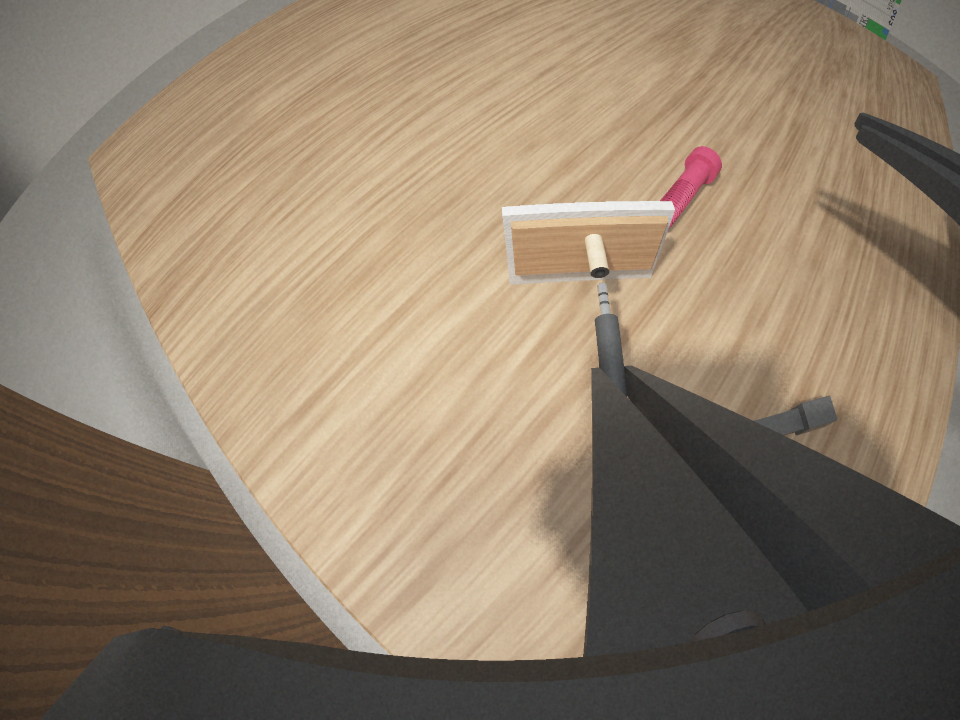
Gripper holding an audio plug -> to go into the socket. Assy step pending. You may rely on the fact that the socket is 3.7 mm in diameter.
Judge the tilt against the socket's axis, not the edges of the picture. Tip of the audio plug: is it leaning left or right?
Right.

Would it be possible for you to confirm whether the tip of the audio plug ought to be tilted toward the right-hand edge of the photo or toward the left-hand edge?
It ought to be tilted toward the left-hand edge.

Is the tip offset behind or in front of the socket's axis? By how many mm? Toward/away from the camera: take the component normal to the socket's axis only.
Behind, 3 mm

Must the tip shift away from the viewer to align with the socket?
No

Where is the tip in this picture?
(601, 284)

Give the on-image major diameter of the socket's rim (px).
10 px

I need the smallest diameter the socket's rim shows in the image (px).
6 px

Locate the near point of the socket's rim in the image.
(599, 269)

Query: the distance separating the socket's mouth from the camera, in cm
15.6 cm

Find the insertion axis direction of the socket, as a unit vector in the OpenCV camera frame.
[-0.01, -0.91, 0.40]

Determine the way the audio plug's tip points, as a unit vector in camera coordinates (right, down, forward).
[0.02, -0.92, 0.39]

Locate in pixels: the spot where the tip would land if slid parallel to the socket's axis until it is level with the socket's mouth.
(600, 276)
